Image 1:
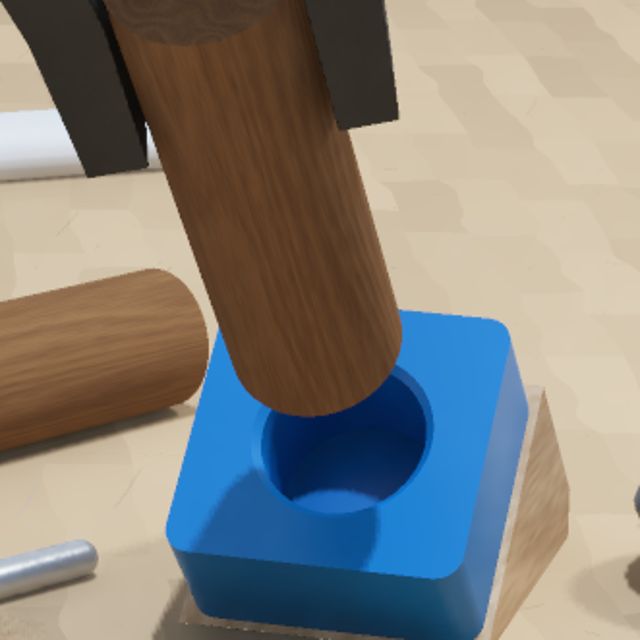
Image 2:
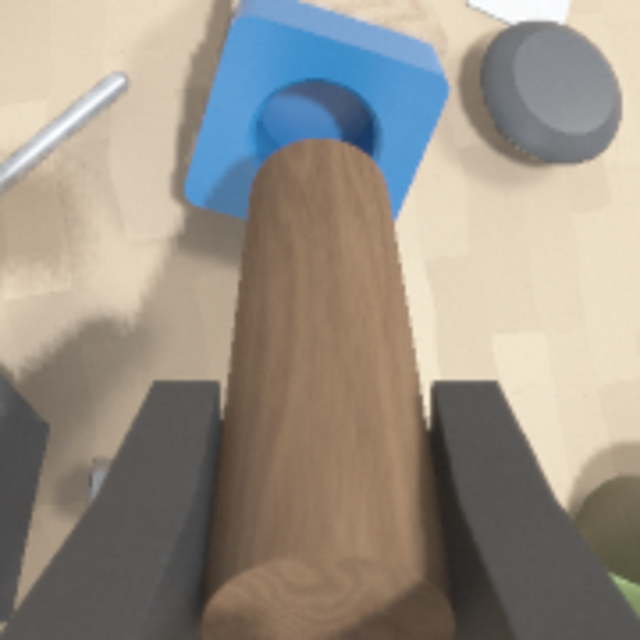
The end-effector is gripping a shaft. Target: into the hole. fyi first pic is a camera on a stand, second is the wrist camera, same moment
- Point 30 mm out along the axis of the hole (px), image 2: (314,198)
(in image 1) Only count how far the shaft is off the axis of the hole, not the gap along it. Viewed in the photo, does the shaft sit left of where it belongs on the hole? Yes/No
No
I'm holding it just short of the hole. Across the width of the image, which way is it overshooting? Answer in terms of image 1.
To the right.
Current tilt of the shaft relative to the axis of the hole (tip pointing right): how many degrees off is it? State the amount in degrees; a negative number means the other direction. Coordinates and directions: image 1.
-1
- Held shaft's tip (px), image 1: (316,340)
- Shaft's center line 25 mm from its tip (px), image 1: (291,261)
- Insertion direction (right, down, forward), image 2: [0.03, -0.61, 0.79]
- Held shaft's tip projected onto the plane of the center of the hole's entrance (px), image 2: (319,142)
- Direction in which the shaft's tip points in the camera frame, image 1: [0.09, 0.59, 0.81]
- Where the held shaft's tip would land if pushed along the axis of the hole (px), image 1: (348,433)
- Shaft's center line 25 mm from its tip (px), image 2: (320,264)
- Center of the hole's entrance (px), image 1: (342,434)
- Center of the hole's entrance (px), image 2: (314,141)
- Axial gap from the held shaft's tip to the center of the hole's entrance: 31.8 mm
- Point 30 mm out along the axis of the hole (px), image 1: (311,346)
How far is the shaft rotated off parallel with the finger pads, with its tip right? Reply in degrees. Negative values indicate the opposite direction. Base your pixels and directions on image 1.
-1
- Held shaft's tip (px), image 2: (319,202)
